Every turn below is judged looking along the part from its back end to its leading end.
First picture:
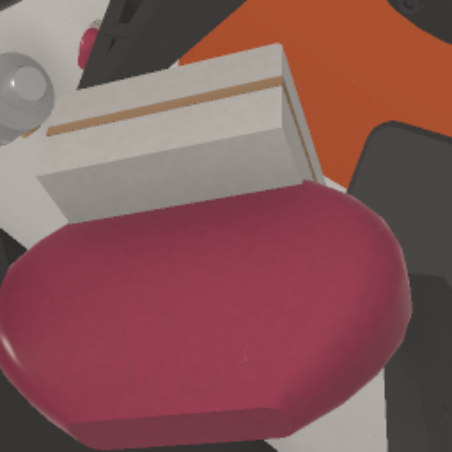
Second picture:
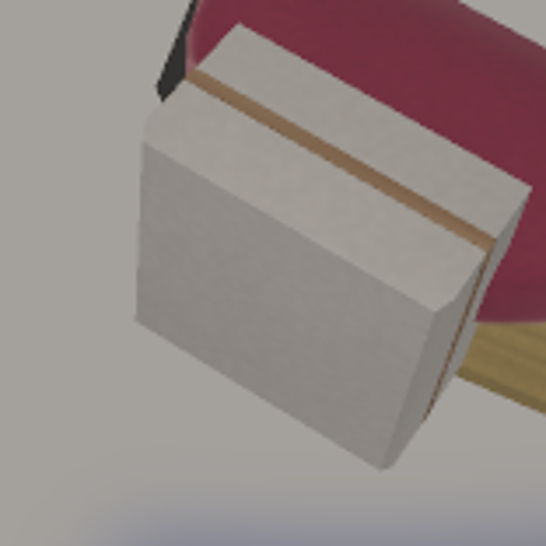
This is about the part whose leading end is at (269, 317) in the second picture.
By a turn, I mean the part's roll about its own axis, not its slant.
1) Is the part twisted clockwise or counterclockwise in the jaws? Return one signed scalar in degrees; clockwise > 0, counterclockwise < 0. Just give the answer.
-22

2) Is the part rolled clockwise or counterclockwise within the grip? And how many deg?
22° counterclockwise
